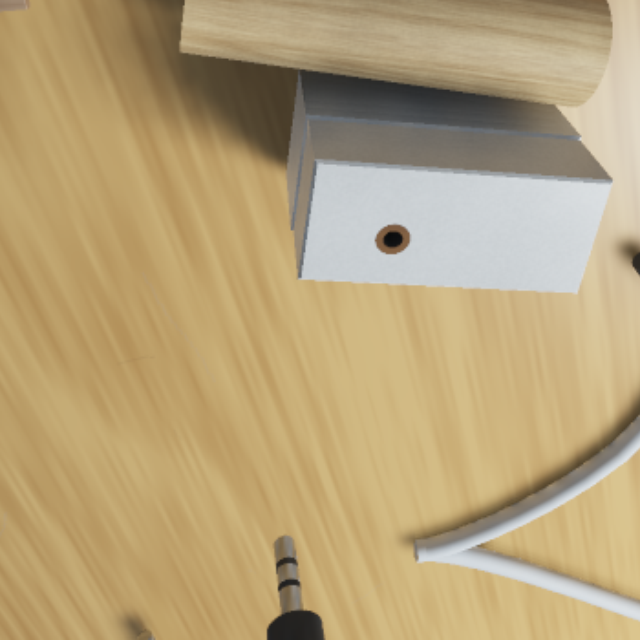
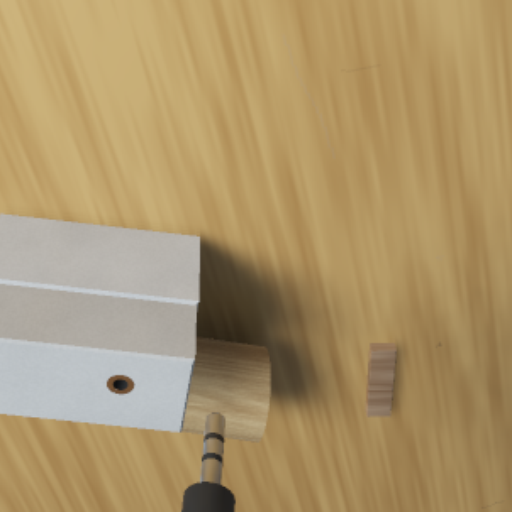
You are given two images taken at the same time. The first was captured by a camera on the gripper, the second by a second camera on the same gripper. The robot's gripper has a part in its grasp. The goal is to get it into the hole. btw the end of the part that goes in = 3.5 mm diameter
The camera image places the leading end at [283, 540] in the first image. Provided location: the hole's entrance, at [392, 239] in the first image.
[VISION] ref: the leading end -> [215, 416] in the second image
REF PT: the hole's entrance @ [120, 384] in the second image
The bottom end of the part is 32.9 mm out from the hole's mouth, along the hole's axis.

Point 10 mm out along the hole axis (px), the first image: [402, 272]
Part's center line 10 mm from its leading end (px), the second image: [211, 473]
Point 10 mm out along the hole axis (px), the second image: [115, 423]
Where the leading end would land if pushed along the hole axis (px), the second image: [215, 276]
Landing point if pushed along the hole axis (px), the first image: [277, 388]
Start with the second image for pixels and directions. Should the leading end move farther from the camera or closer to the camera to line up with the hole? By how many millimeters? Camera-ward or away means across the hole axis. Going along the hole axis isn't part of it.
36.3 mm farther
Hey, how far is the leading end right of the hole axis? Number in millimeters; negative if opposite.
19.9
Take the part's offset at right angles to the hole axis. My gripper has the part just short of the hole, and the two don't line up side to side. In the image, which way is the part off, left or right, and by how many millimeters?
Right, 19.9 mm
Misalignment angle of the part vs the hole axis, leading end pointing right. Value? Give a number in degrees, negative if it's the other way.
4.5
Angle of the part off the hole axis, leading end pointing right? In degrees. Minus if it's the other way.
4.5
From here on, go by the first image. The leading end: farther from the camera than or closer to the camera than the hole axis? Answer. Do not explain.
Farther
